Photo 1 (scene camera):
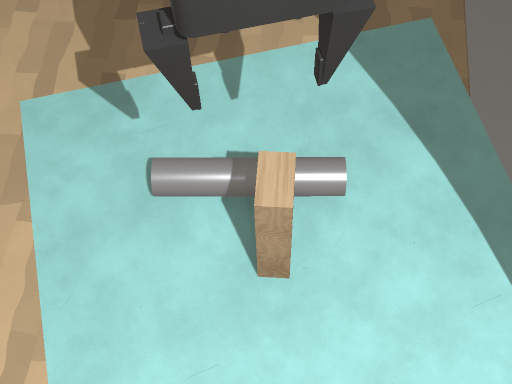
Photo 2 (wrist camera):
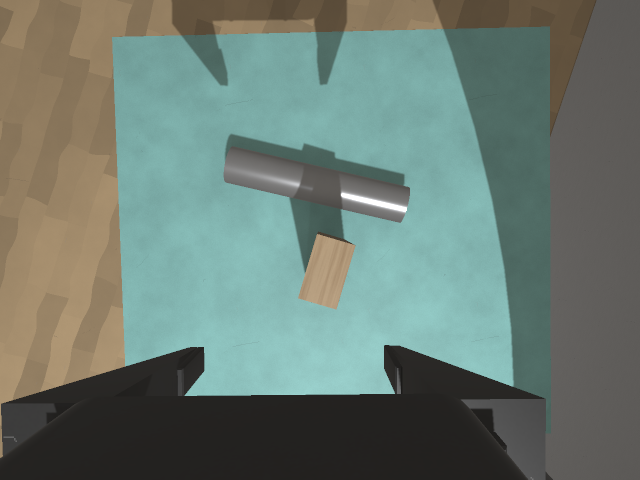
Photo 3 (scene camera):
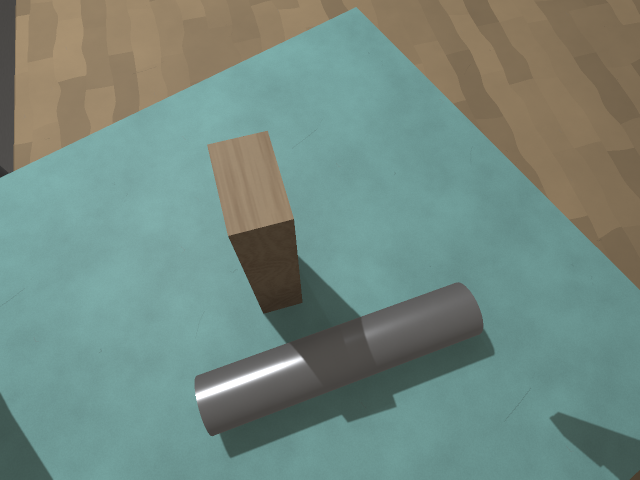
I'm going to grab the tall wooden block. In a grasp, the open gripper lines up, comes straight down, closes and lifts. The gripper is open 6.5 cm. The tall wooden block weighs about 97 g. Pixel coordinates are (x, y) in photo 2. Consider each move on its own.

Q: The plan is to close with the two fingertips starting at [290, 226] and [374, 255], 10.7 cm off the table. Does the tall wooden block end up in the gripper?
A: Yes

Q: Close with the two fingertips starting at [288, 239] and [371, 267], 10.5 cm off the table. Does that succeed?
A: Yes

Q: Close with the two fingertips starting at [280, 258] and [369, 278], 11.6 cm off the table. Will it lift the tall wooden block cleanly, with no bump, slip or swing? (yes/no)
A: yes

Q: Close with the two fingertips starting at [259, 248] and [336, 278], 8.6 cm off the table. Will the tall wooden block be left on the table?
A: Yes

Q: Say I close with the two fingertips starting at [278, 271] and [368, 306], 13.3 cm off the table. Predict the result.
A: The fingers miss it, and close on air.

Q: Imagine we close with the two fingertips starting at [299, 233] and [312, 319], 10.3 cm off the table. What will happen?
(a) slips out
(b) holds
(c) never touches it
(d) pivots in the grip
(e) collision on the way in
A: a

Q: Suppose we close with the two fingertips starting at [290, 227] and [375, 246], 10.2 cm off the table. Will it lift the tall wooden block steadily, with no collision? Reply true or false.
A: true

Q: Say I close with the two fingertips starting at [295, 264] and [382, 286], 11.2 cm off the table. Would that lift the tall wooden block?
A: Yes.

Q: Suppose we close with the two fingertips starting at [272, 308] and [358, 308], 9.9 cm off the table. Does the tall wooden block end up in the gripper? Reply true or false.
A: false

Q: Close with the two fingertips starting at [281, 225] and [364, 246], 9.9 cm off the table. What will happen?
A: It's held firmly, and lifts cleanly.
